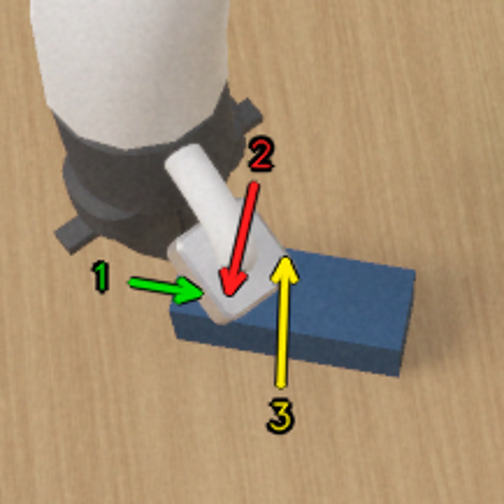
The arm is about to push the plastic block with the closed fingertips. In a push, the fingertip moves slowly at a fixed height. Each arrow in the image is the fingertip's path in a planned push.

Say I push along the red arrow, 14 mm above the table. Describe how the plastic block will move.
It slides, and turns counterclockwise by about 30° (seen from above).

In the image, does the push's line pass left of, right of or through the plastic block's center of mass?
Left of it

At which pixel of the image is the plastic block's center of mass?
(294, 305)

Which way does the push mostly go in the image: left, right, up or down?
down

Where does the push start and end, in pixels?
From (254, 185) to (229, 291)
